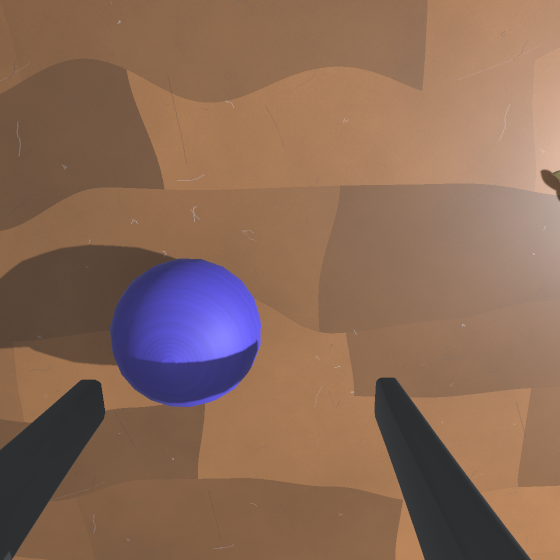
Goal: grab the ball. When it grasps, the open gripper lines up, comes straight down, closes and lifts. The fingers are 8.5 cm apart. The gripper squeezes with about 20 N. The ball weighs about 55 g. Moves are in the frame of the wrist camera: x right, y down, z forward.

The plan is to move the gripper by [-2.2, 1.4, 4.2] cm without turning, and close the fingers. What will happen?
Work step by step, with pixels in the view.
Open fingertips: [95, 403] and [299, 401]
Their height above the table: 2.5 cm
Way in: clear.
The fingers overlap it by 1.3 cm from their tips.
They only catch its edge, so the first finger pushes it aside.
Answer: A finger catches its edge, and pushes it aside.

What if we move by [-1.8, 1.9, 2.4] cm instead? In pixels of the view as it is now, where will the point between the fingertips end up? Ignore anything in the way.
[196, 429]

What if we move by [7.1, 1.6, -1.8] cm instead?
[494, 476]

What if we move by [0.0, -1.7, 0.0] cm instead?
[238, 343]

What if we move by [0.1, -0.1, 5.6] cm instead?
[254, 359]
